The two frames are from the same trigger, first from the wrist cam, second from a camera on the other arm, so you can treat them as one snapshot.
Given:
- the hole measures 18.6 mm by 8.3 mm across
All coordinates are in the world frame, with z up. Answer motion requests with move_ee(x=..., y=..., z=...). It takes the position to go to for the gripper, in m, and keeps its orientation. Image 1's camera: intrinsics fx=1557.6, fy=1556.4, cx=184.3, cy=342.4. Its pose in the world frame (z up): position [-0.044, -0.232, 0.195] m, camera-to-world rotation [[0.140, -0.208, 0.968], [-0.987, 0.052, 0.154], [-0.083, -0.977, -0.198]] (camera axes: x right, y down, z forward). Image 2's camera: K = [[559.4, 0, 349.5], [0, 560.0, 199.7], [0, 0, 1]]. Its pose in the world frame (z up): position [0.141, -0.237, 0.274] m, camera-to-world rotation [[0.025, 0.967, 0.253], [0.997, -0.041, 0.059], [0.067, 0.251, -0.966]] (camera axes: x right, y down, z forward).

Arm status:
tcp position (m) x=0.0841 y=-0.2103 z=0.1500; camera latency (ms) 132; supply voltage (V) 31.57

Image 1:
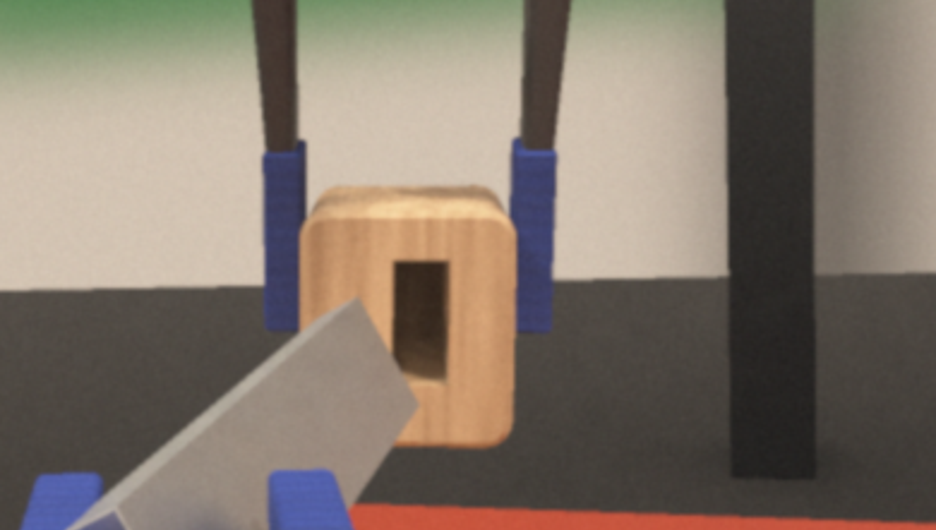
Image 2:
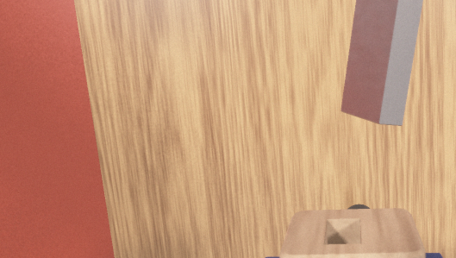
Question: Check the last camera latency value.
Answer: 132 ms

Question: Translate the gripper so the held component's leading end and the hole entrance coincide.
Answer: move_ee(x=0.1099, y=-0.2170, z=0.1494)

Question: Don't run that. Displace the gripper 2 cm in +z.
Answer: move_ee(x=0.0841, y=-0.2103, z=0.1700)
